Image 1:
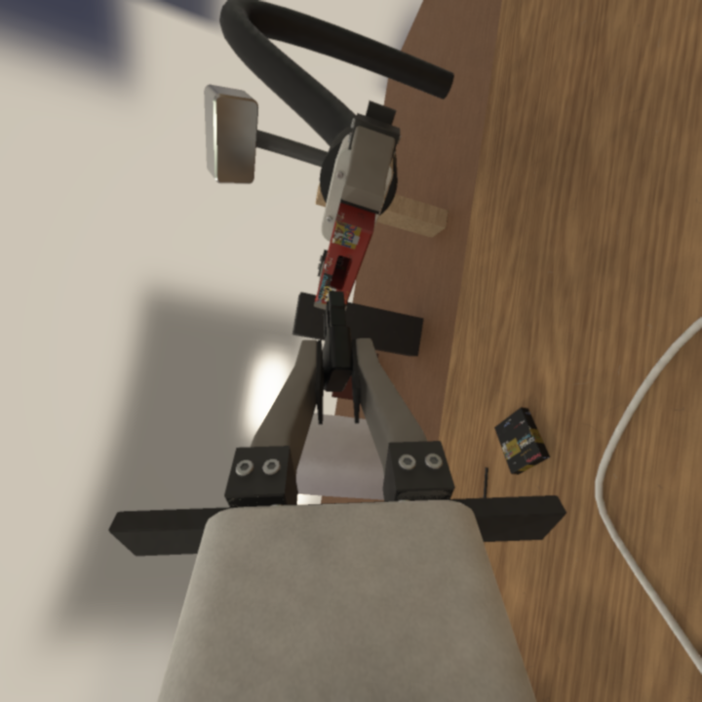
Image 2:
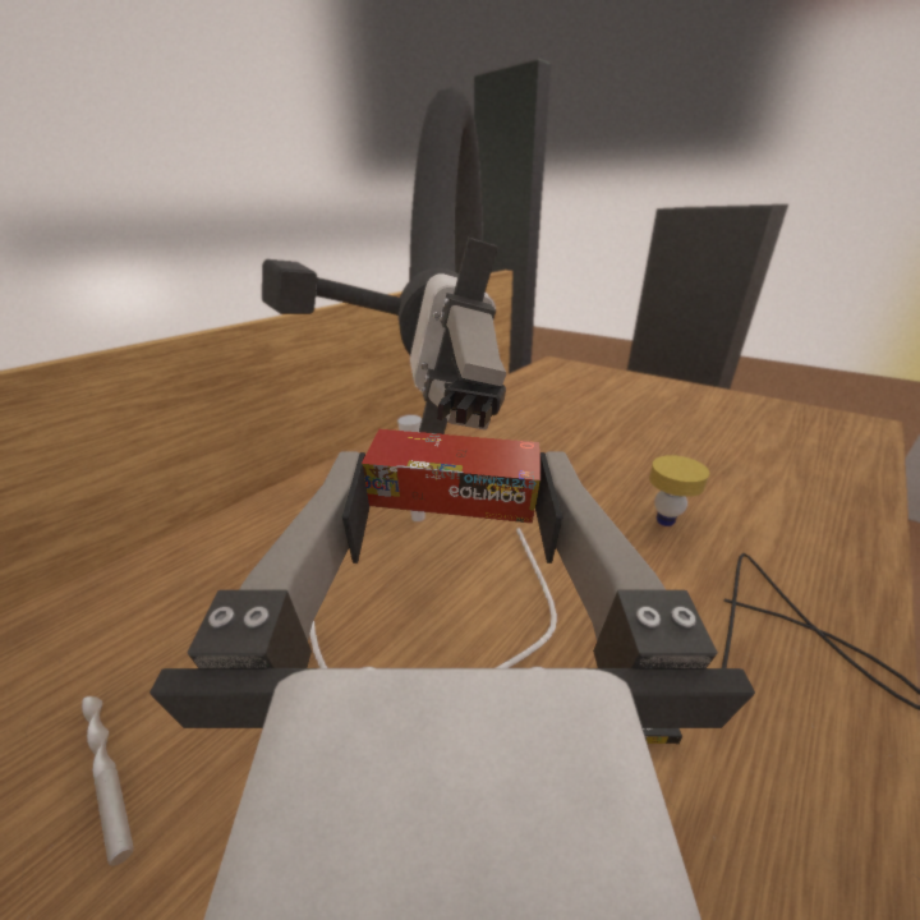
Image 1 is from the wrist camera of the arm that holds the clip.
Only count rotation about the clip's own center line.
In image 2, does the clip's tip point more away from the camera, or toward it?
Toward

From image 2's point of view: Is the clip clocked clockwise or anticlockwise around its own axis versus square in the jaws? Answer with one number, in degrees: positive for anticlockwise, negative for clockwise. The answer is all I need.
10

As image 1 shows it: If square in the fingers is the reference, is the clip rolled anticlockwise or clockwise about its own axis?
Clockwise
